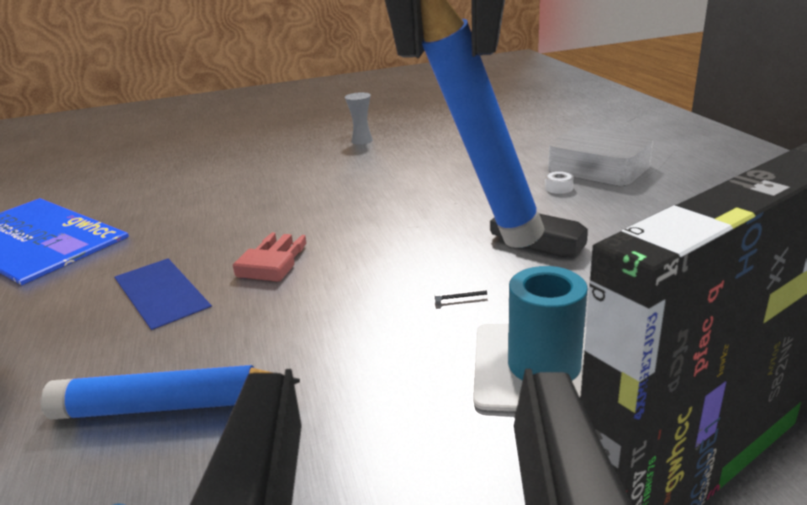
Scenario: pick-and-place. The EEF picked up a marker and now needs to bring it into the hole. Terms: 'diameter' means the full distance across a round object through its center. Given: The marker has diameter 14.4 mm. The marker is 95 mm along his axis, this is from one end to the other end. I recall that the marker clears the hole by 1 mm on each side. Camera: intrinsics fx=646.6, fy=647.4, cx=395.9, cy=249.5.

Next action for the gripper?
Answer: Tilt the marker's back end 18° right and 10° to the far side, pivoting on its bottom. Shift the marker 8.6 mm right. Then guide it straight in.
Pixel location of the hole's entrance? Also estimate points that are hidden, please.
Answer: (547, 284)
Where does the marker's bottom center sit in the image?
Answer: (524, 235)
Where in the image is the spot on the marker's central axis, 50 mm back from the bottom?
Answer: (476, 112)
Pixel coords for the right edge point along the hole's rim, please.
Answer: (571, 285)
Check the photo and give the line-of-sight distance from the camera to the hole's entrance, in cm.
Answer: 24.0 cm
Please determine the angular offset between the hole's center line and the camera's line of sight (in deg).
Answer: 59°
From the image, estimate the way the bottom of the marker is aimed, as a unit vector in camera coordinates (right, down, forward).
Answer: [0.40, 0.75, 0.52]
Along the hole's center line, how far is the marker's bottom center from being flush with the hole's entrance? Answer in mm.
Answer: 19.1 mm
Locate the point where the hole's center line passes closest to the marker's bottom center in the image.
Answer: (549, 237)
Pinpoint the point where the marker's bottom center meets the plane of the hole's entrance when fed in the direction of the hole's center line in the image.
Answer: (523, 282)
